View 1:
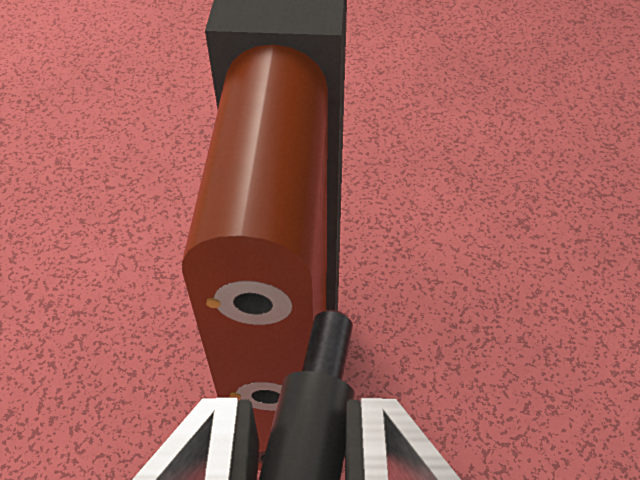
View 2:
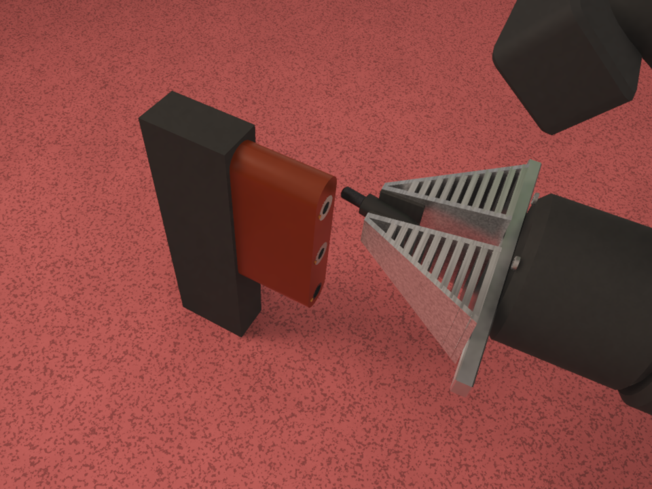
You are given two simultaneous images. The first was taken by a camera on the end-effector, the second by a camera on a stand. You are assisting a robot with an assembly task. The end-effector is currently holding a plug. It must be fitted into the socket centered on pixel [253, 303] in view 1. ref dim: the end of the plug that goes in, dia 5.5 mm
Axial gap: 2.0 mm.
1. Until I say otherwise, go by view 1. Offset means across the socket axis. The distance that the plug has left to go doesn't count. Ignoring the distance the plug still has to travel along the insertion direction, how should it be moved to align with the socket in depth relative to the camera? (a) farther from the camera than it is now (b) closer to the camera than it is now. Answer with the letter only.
a
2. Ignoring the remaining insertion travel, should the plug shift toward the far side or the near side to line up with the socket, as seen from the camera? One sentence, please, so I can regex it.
It should shift toward the far side.
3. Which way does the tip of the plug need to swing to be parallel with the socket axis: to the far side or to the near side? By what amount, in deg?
far side, 1.6 degrees
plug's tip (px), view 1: (334, 317)
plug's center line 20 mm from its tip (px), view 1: (304, 456)
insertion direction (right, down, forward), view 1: [0.06, -0.78, 0.63]
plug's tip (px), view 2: (343, 191)
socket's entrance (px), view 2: (325, 207)
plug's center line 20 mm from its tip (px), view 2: (383, 214)
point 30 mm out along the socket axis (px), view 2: (393, 237)
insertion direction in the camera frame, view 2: [-0.88, -0.40, 0.24]
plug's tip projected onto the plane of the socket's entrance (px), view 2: (339, 189)
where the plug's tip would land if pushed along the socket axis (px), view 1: (335, 305)
